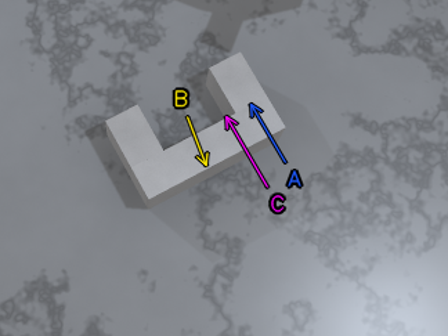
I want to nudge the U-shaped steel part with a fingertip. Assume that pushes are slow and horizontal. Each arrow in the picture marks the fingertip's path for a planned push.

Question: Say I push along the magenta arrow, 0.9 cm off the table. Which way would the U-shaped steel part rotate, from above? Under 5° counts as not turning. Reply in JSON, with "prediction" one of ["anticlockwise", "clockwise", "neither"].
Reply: {"prediction": "anticlockwise"}
